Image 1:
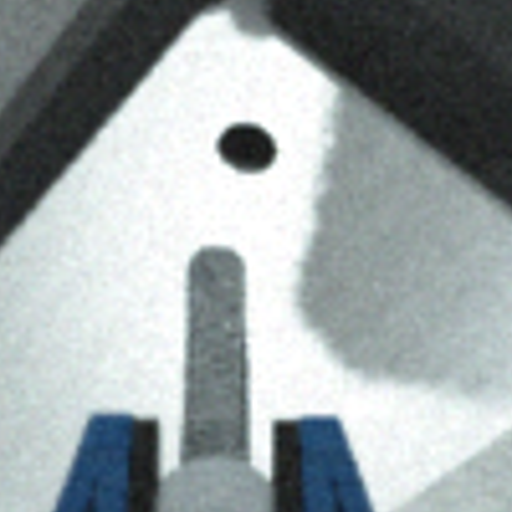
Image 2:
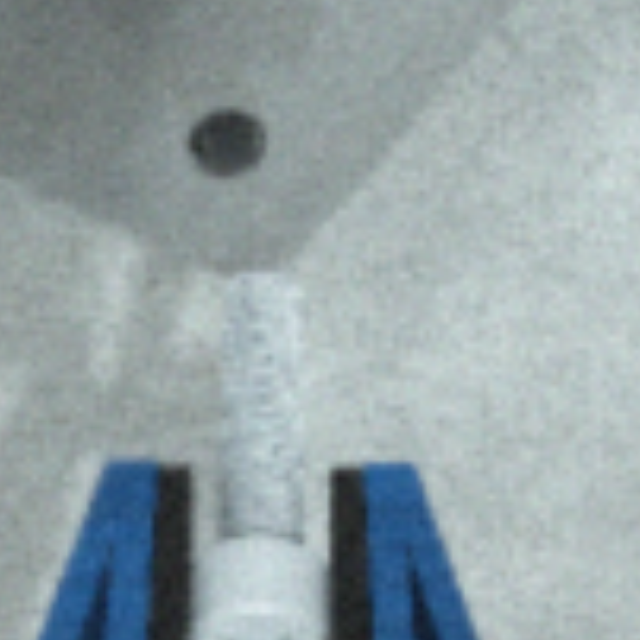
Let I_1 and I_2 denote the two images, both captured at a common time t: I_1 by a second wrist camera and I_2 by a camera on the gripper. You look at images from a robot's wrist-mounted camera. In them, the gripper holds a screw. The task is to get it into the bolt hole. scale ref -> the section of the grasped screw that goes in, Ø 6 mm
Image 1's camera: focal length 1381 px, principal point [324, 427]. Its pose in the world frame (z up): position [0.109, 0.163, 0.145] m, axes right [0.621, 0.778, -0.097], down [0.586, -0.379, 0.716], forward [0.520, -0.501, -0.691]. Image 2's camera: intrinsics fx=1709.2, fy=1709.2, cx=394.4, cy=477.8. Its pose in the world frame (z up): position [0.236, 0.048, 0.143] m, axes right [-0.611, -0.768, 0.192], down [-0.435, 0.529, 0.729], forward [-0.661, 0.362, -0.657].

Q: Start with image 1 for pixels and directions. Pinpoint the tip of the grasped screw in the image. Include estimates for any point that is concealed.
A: [217, 265]
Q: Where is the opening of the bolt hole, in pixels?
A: [247, 148]
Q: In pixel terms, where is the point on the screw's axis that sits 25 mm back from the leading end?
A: [215, 465]
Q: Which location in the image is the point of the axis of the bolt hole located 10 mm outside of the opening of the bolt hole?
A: [233, 207]
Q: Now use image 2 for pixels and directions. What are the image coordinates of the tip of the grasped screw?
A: [262, 298]
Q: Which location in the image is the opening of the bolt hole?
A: [227, 144]
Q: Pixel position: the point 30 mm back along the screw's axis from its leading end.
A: [260, 604]
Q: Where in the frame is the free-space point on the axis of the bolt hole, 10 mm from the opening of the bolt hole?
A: [243, 219]
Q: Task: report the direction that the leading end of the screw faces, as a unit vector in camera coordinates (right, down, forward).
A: [-0.05, -0.73, 0.68]
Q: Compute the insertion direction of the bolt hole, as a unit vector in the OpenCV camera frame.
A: [-0.19, -0.73, 0.66]
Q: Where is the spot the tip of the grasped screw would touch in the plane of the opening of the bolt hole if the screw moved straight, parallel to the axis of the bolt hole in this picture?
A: [229, 146]
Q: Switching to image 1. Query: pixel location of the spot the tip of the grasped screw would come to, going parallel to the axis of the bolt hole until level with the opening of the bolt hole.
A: [245, 146]
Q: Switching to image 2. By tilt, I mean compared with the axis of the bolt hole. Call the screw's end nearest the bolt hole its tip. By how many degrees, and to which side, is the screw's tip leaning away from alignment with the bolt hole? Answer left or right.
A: 8 degrees, right
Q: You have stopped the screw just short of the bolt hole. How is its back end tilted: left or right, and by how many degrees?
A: Left, 8°
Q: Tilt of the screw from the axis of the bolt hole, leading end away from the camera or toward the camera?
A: away
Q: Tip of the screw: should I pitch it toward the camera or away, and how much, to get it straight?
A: Toward, 2°
